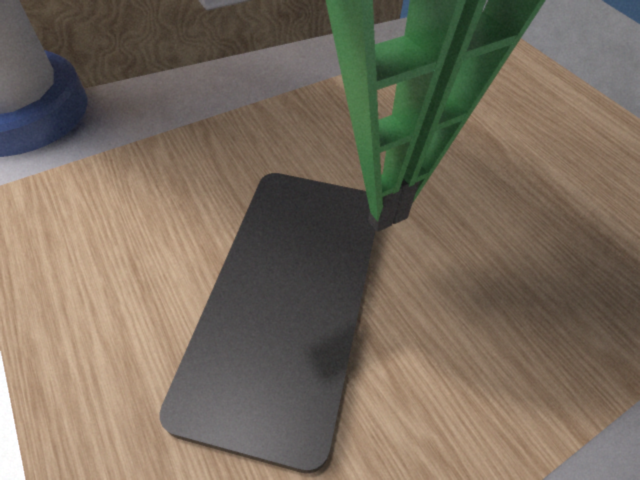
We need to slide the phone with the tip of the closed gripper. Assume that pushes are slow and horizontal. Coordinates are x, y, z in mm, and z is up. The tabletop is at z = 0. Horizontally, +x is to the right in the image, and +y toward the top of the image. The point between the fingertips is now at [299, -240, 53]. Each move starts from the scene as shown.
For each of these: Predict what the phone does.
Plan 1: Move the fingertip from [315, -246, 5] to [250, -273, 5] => It slides, and turns clockwise by about 25° (seen from above).
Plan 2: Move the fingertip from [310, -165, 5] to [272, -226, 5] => It slides along with almost no turn.
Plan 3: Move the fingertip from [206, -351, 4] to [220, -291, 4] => It slides, and turns clockwise by about 5° (seen from above).
